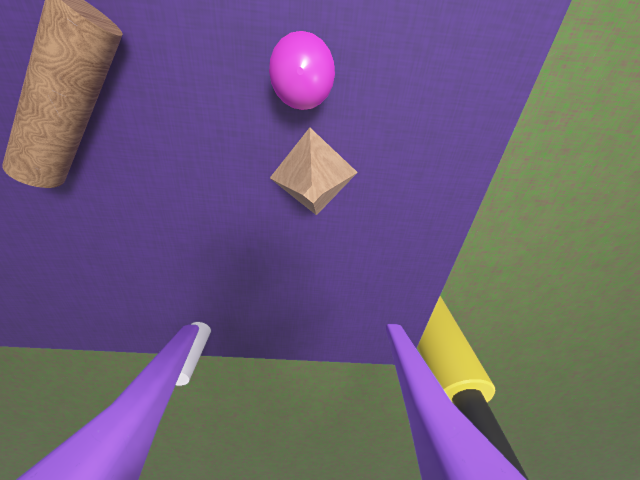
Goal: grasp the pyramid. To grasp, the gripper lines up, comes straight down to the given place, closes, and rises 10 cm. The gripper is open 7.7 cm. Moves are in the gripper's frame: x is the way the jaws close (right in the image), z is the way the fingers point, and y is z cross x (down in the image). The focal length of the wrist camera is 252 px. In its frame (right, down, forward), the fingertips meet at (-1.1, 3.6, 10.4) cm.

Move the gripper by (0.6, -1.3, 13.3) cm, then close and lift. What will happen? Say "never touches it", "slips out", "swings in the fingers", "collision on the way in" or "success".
slips out

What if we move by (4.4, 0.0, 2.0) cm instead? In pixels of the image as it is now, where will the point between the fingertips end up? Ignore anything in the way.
(387, 292)

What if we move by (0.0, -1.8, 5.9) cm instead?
(299, 222)

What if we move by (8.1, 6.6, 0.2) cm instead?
(444, 405)

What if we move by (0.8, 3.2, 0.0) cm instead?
(313, 372)

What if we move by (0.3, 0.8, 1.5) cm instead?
(302, 314)

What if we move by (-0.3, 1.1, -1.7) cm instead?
(283, 384)

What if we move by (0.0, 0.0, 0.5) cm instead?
(293, 317)

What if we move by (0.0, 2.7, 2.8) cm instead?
(299, 319)
